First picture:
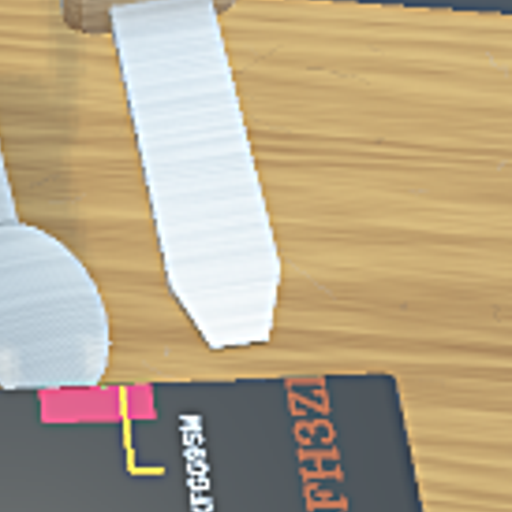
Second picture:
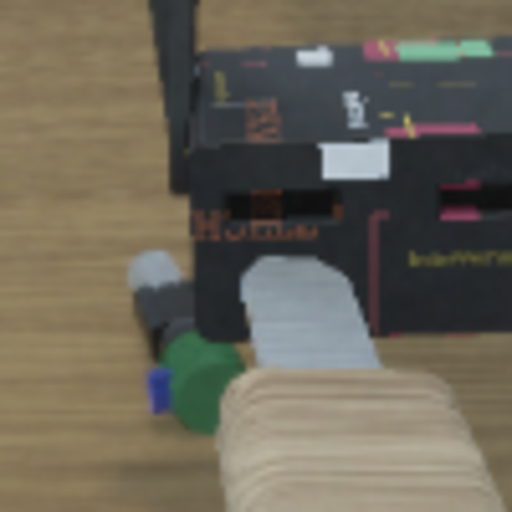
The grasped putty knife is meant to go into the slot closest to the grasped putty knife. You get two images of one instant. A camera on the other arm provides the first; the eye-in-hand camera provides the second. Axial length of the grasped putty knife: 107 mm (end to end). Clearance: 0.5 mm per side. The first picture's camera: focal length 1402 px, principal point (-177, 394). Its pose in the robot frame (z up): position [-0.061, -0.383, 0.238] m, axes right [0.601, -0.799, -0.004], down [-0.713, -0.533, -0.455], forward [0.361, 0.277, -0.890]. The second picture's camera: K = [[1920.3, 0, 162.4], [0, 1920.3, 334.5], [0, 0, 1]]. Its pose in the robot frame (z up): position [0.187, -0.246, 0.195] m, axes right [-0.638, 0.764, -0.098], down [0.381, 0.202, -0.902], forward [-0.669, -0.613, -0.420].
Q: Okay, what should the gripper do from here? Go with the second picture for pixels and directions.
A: Swing the grasped putty knife's tail end 4 deg to the left, pivoting on its tip. Twist it 5 deg anticlockwise, as seen from its tail end. Move the grasped putty knife 0.37 cm toward the viewer. Then push it straight in.
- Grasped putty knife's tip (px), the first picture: (239, 345)
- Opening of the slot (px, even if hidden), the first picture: (262, 410)
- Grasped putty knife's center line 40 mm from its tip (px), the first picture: (167, 43)
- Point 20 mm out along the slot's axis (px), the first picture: (235, 239)
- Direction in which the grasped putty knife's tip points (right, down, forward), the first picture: [0.09, 0.91, -0.40]
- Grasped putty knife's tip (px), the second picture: (288, 261)
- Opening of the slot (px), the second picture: (282, 208)
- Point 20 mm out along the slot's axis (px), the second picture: (287, 263)
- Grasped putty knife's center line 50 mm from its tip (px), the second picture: (340, 438)
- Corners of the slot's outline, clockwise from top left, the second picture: (229, 197), (335, 193), (335, 219), (230, 222)
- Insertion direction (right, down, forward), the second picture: [0.03, -0.37, 0.93]
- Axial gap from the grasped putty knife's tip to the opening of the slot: 0.91 cm
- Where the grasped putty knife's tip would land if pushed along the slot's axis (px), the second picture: (286, 237)
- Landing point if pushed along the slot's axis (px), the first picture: (251, 423)
